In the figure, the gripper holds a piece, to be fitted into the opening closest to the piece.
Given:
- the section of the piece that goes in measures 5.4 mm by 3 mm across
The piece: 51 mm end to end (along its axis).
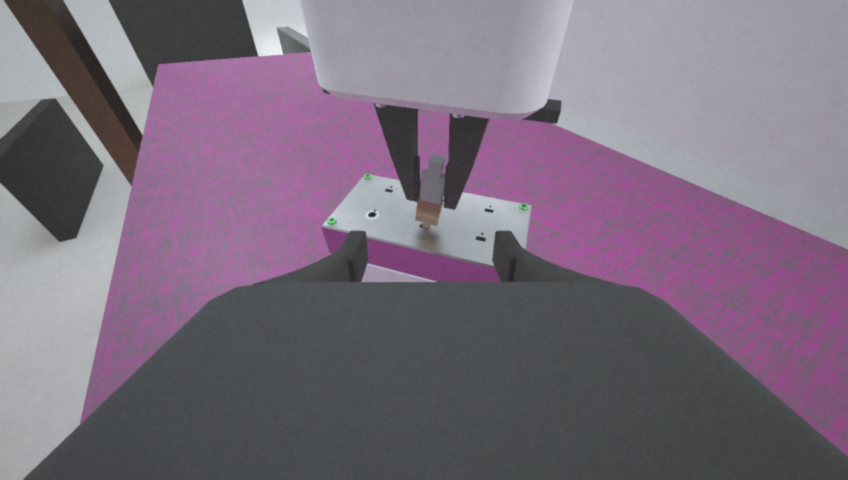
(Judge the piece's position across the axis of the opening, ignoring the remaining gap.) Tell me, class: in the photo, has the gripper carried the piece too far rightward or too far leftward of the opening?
It has carried it too far rightward.

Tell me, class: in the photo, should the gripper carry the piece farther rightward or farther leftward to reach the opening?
It should carry it farther leftward.

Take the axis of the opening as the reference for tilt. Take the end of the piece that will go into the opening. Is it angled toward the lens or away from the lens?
Away from the lens

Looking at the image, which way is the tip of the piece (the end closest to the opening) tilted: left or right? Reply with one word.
left

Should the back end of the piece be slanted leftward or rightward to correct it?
It should be slanted leftward.

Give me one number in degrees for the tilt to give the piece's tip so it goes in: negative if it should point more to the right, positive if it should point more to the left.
-6.7°
